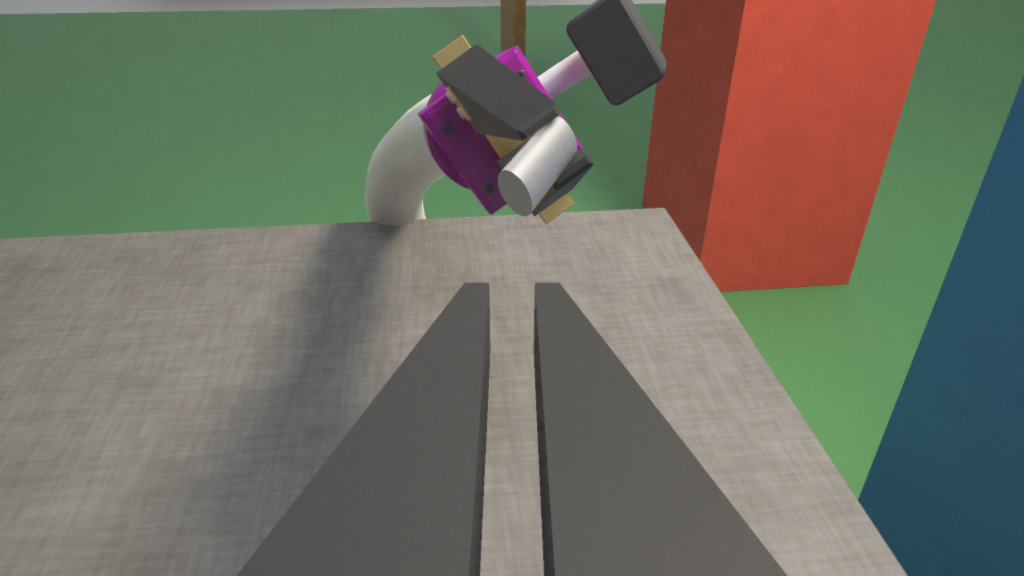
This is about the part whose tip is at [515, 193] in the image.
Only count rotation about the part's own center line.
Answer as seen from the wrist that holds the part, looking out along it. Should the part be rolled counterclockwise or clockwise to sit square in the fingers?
clockwise

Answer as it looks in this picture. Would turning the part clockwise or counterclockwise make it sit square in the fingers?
counterclockwise
